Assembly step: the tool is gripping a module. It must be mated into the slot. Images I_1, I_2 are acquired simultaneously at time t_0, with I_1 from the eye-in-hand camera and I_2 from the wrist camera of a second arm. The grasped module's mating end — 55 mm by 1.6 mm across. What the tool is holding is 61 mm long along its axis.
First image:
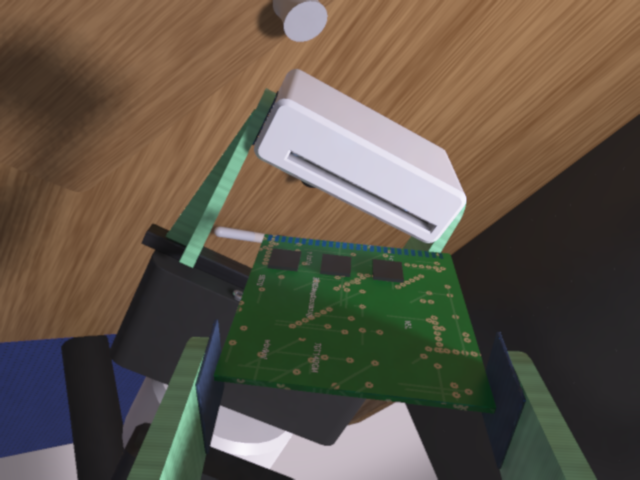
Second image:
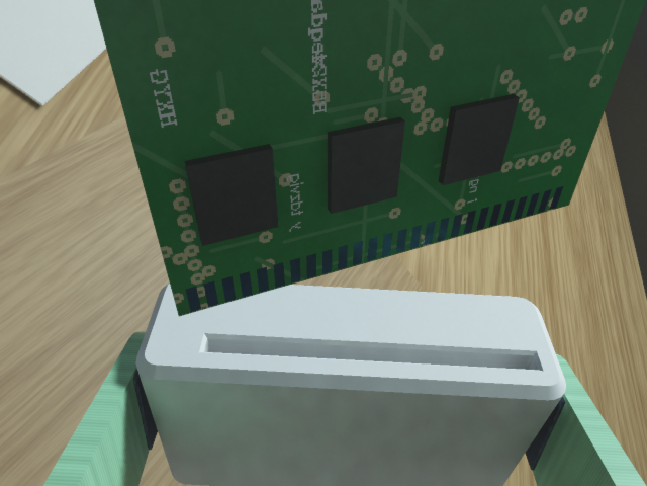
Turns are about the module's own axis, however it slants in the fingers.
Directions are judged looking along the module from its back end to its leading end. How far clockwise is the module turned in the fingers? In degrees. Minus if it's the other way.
2.7
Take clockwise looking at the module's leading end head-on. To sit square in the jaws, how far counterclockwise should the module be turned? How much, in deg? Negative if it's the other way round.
-2.7
